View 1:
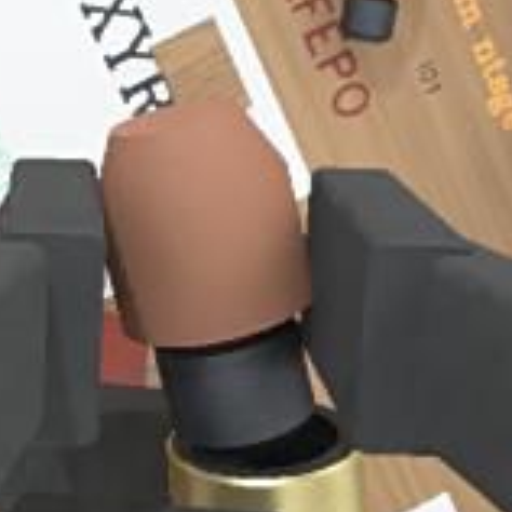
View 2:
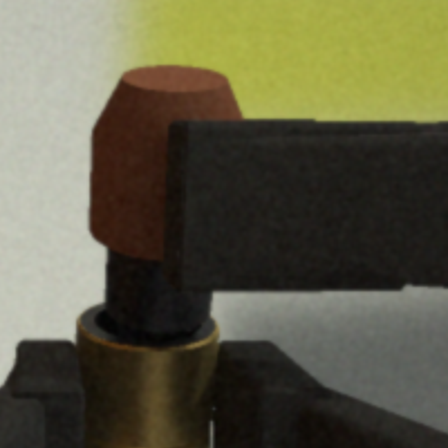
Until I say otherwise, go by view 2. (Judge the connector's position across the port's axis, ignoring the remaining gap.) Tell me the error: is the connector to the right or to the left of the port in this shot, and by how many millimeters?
To the right, 1.3 millimeters

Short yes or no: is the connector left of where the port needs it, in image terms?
No

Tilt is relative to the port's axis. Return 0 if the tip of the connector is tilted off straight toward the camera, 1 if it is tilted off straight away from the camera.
1

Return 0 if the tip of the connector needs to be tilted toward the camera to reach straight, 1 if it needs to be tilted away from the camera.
0

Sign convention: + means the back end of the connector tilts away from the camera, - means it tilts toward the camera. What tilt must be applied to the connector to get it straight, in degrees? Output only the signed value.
+8

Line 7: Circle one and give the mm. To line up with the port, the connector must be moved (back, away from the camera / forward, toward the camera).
Back, away from the camera, 1.6 mm

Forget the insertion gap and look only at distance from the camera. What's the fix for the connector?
Move it away from the camera.

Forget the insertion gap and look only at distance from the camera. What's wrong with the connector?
Too close to the camera.
